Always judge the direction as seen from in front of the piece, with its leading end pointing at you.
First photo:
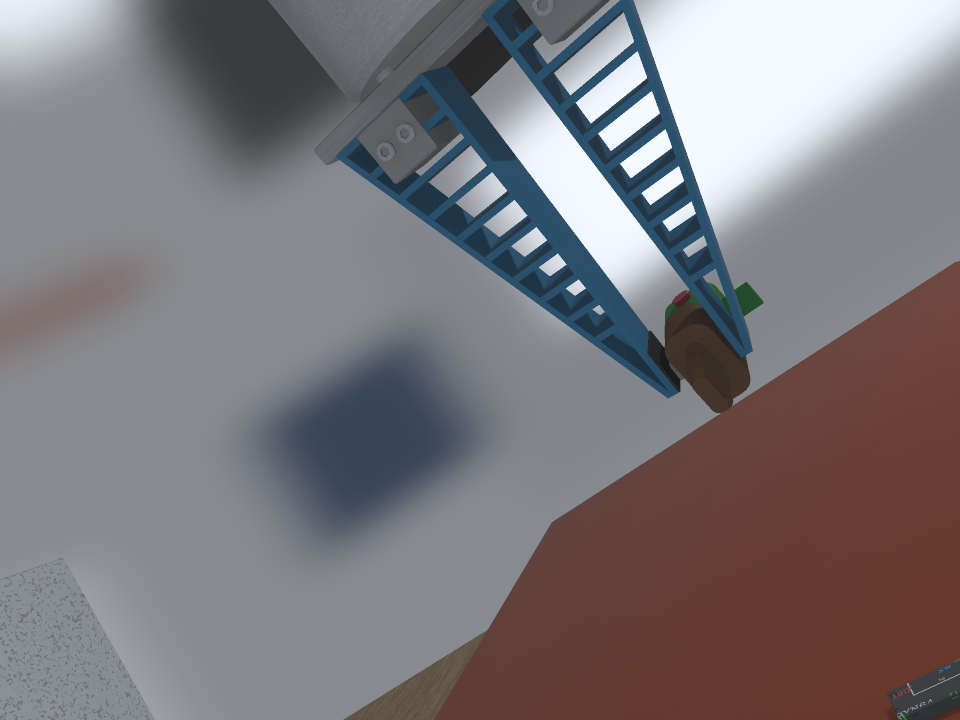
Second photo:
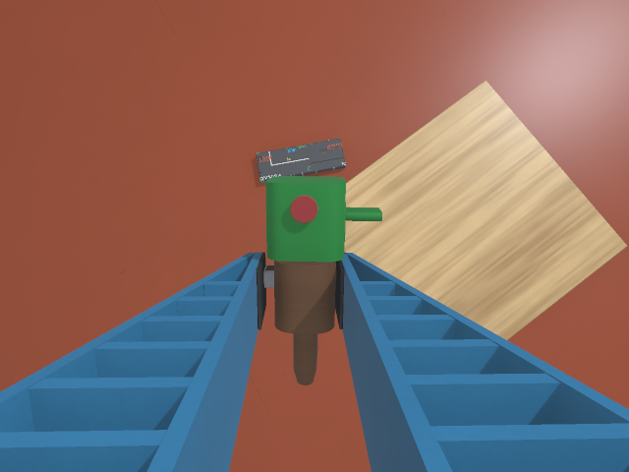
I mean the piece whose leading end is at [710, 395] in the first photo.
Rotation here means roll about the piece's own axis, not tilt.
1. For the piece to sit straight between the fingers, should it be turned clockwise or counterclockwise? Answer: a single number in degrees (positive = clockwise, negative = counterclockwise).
4
